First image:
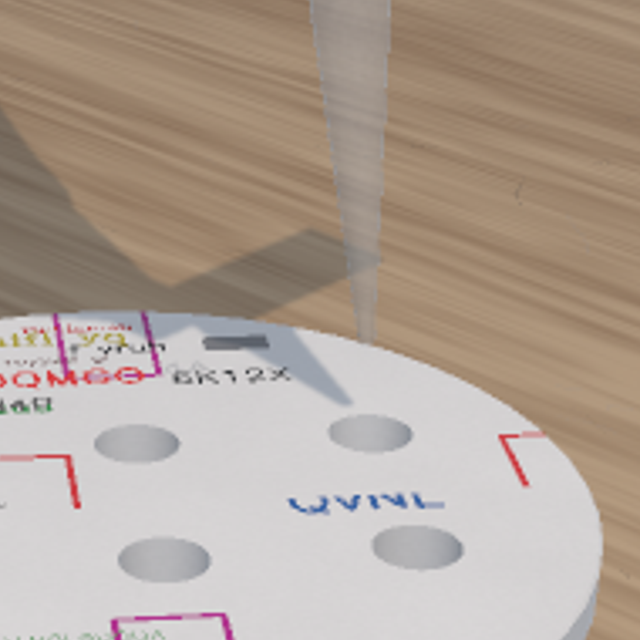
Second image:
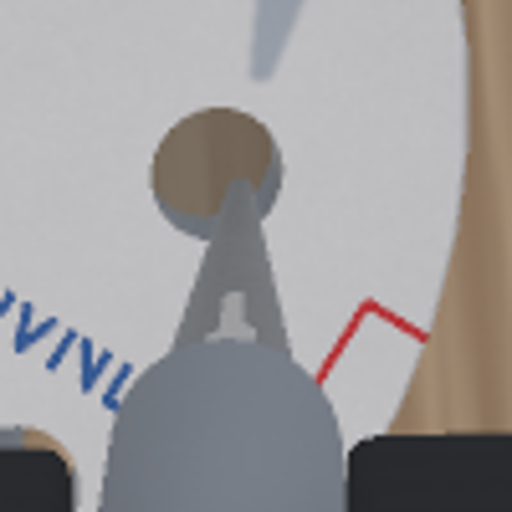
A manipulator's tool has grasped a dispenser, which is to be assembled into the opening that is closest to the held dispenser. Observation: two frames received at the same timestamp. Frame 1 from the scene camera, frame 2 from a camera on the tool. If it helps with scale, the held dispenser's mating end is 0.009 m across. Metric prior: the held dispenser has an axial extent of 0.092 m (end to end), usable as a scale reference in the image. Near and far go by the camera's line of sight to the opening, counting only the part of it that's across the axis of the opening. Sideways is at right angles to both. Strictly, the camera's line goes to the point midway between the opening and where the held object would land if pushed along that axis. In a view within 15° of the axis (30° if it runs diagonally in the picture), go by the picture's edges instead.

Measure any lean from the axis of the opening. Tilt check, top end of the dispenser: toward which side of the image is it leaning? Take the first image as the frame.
Left

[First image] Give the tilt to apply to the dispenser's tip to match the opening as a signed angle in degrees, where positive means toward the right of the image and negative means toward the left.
-6°

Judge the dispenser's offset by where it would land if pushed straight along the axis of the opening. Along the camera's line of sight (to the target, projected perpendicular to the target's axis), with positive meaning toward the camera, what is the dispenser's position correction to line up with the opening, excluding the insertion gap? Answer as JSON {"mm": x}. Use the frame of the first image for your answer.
{"mm": 1.5}

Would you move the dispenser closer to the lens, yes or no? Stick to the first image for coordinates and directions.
Yes

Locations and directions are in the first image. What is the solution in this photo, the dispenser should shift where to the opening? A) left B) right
B

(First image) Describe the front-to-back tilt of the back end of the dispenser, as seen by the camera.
Leaning toward the camera

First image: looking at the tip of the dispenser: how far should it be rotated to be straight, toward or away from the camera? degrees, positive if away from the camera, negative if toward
-7°
